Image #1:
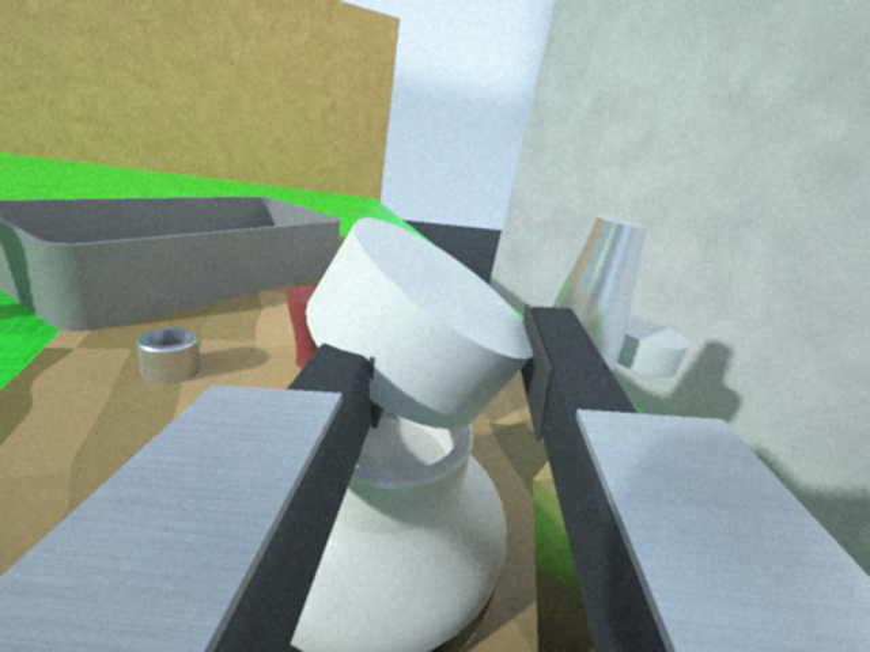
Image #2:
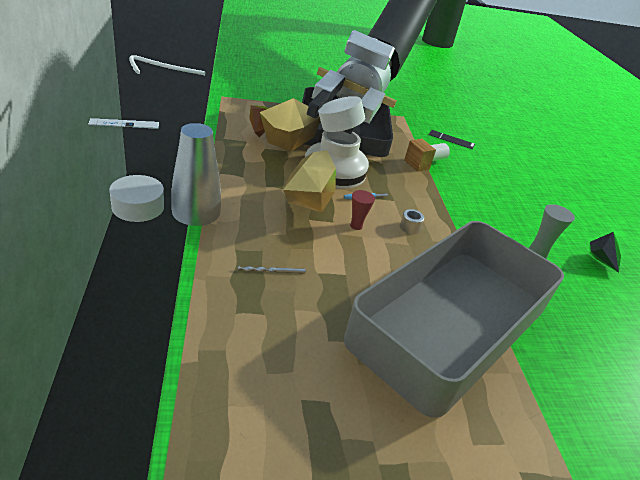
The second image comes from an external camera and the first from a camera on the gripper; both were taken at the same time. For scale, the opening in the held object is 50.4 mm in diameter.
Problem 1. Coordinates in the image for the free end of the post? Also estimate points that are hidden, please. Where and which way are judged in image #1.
[388, 418]
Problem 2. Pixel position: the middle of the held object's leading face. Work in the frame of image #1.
[400, 350]
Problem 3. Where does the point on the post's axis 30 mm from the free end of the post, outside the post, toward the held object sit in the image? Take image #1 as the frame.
[402, 323]
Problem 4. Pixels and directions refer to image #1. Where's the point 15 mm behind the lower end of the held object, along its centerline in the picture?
[430, 309]
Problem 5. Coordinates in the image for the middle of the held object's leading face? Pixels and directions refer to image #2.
[343, 123]
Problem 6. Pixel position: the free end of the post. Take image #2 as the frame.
[341, 136]
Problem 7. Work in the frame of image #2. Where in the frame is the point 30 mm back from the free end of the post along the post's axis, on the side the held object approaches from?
[346, 114]
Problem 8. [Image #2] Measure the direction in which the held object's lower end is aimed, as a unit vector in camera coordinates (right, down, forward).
[0.26, 0.83, 0.50]
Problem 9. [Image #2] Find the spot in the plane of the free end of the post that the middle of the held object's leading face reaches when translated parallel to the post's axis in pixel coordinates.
[341, 137]
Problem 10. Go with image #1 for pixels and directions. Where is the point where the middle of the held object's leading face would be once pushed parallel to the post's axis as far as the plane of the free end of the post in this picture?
[391, 411]
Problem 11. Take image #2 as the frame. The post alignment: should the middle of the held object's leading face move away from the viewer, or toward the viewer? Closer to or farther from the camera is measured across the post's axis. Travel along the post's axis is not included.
Away
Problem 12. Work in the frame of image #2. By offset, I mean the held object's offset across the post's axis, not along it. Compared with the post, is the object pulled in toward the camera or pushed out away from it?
Pulled in
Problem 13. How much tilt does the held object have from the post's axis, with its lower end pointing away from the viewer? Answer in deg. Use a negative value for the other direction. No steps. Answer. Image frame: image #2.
-5
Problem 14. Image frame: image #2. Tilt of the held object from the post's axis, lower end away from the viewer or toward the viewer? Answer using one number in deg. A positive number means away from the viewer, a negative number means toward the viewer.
-5
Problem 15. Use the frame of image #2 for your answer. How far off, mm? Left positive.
0.7 mm
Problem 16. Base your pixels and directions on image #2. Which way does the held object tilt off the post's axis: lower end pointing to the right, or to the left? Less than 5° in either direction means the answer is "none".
Right
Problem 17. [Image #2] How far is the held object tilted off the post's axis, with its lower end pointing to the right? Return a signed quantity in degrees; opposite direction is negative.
24
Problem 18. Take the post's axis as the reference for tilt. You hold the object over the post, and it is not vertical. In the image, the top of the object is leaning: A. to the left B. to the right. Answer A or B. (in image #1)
B
